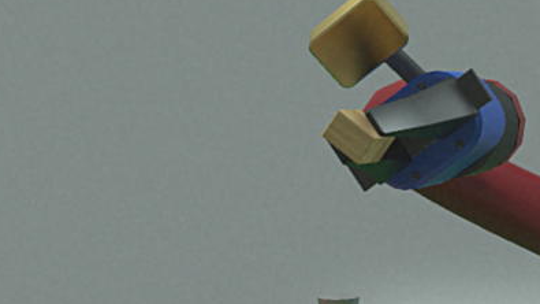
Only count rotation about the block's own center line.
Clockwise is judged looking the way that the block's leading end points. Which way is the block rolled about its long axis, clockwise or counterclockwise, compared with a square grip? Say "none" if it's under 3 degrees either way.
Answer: clockwise
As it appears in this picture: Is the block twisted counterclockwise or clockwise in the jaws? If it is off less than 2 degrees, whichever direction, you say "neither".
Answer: counterclockwise
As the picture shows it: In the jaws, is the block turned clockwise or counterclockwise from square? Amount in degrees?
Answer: counterclockwise, 19 degrees
